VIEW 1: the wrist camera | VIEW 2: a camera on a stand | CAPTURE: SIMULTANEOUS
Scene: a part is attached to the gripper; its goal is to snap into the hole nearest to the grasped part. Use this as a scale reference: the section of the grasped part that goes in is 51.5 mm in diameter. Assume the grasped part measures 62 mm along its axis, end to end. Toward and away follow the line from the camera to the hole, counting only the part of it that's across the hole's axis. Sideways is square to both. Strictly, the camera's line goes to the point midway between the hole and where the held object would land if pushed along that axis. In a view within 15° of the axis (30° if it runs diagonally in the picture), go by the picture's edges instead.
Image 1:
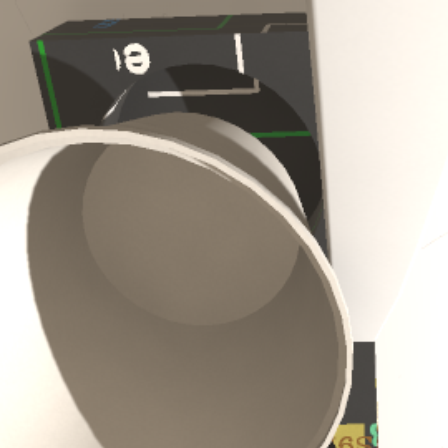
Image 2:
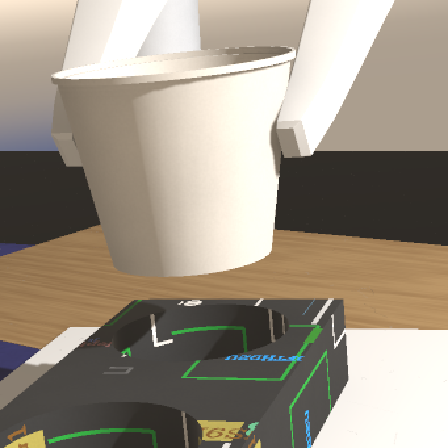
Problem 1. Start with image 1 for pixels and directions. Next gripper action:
It's lined up and straight, so guide it straight in.
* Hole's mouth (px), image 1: (208, 186)
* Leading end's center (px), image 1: (192, 227)
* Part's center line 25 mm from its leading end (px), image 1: (171, 270)
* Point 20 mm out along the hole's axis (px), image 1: (195, 213)
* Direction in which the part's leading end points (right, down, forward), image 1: [0.00, -0.53, 0.85]
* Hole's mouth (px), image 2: (200, 331)
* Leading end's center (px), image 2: (192, 255)
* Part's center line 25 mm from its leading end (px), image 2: (184, 179)
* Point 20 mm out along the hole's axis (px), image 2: (194, 272)
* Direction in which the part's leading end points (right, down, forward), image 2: [0.11, 0.95, 0.28]
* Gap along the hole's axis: 26.2 mm
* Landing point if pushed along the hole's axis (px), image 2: (200, 332)
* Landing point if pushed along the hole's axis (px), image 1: (210, 189)
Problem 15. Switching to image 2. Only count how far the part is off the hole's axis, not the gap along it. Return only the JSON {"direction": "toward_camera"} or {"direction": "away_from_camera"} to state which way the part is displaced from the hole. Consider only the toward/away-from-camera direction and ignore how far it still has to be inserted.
{"direction": "toward_camera"}
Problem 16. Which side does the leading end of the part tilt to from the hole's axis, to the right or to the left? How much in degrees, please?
0°
